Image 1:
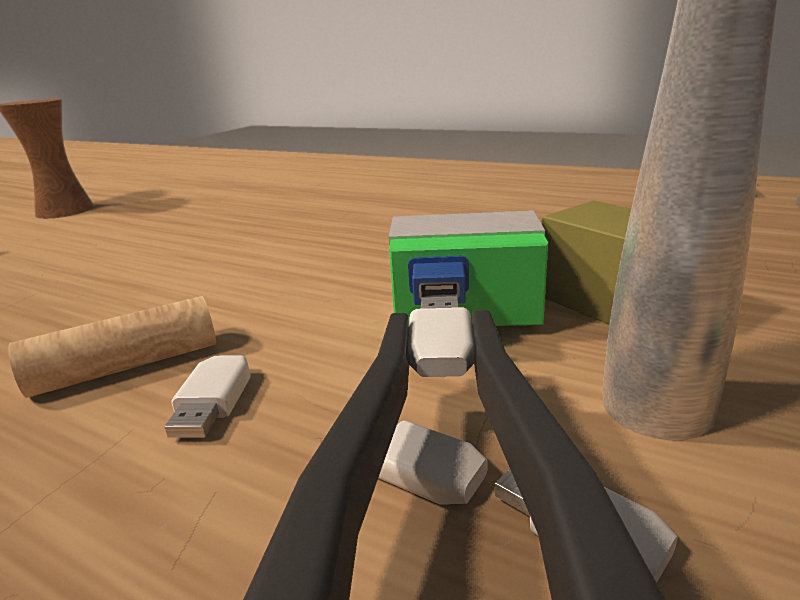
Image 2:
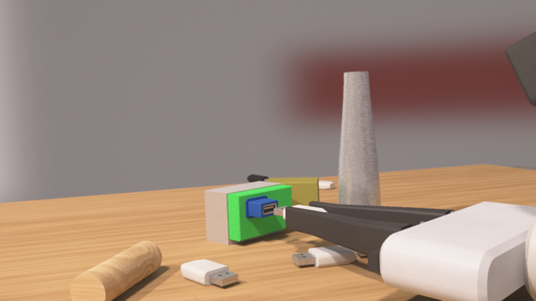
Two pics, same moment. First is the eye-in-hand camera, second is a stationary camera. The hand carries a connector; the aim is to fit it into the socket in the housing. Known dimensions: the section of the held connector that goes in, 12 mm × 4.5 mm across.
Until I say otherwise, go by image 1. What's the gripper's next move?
It's lined up and straight, so push it straight in.
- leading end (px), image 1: (439, 302)
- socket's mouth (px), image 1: (439, 290)
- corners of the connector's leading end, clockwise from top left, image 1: (421, 297), (457, 296), (457, 308), (421, 309)
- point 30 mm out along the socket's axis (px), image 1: (440, 332)
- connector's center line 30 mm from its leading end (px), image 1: (441, 349)
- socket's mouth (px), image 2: (269, 208)
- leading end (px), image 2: (279, 210)
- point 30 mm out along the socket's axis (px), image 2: (300, 213)
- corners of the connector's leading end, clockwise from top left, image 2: (273, 208), (285, 205), (285, 212), (273, 214)
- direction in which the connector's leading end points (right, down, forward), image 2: [-0.70, -0.04, 0.71]
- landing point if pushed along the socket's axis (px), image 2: (269, 208)
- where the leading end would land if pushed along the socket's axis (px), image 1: (439, 290)
